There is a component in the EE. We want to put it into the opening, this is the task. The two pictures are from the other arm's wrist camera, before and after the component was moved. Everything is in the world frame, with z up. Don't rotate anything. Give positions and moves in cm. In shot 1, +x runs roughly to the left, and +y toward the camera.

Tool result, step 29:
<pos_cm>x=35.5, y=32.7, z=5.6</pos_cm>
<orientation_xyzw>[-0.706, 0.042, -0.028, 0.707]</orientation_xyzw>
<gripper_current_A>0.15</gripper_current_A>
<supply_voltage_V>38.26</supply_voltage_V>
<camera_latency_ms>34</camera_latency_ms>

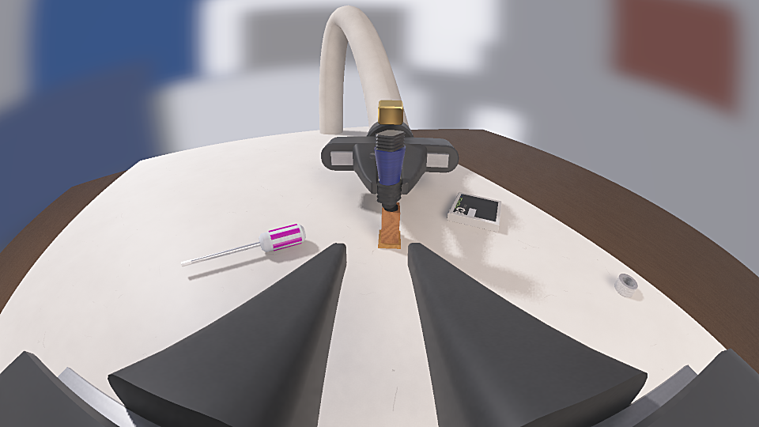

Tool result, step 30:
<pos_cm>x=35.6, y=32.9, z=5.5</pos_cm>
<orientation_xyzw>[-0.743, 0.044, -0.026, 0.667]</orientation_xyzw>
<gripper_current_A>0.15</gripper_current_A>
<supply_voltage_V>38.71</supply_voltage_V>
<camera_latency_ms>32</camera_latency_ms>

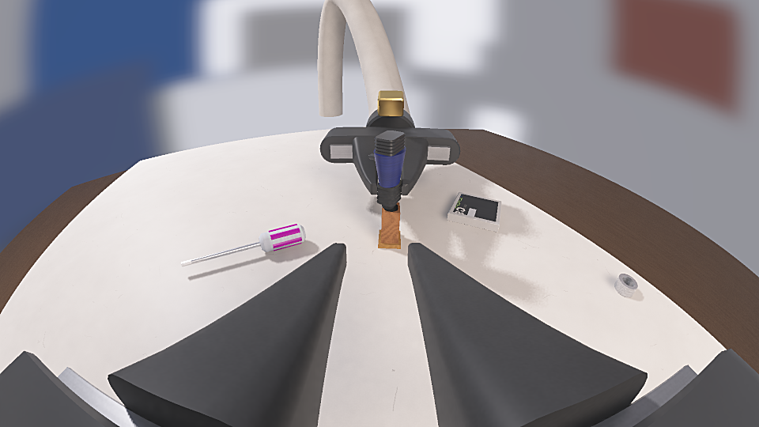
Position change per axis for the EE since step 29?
x=0.1, y=0.2, z=-0.1
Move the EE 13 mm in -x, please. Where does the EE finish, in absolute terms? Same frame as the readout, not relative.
x=34.3, y=32.9, z=5.5
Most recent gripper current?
0.15 A
